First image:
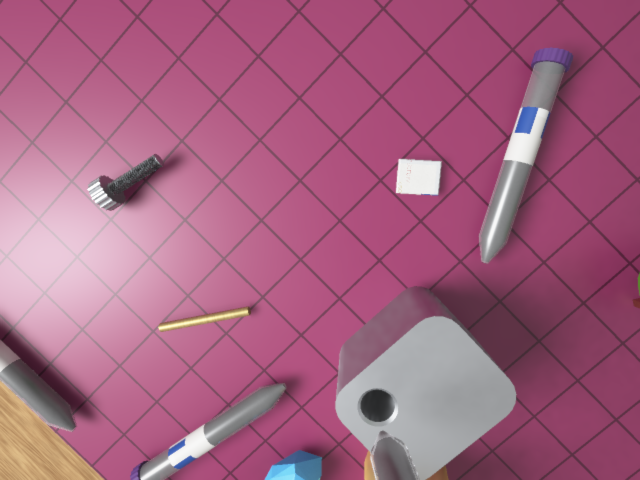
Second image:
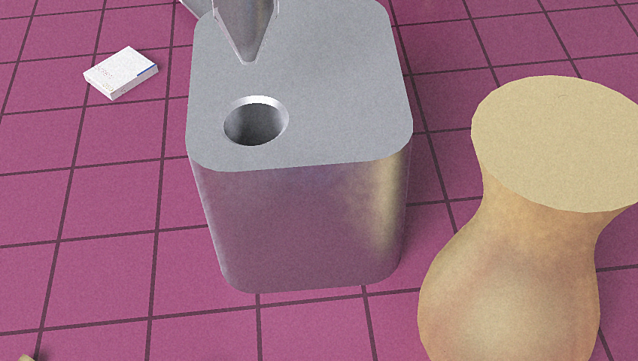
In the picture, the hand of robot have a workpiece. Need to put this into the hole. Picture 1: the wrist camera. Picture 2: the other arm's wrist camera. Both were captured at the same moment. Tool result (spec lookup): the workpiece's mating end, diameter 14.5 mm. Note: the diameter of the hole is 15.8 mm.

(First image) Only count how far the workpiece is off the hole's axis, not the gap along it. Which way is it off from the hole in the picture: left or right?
Right
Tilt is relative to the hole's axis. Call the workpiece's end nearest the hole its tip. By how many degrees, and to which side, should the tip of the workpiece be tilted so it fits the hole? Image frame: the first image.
6.9° to the right
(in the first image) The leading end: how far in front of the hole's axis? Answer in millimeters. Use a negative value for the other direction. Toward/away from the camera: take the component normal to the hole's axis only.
-1
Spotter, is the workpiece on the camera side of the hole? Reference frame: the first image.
No
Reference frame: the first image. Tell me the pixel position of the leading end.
[382, 434]
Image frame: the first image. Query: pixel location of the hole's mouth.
[377, 407]
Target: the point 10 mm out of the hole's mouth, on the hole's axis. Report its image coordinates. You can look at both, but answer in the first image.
[379, 419]
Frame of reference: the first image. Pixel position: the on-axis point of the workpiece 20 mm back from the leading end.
[393, 467]
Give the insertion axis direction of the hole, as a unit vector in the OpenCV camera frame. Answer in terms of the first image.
[0.07, -0.11, 0.99]
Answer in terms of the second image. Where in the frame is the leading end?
[248, 61]
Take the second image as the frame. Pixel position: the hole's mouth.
[253, 119]
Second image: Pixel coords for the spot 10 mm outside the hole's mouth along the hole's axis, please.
[248, 90]
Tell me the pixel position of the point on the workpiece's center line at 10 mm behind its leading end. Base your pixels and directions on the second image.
[246, 23]
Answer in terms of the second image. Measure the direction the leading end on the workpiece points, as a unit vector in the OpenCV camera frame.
[-0.02, 0.72, 0.69]
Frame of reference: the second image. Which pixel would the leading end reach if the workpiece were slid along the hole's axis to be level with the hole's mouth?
[258, 119]
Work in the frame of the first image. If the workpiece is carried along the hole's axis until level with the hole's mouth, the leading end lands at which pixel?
[379, 409]
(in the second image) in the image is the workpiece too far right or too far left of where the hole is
too far right
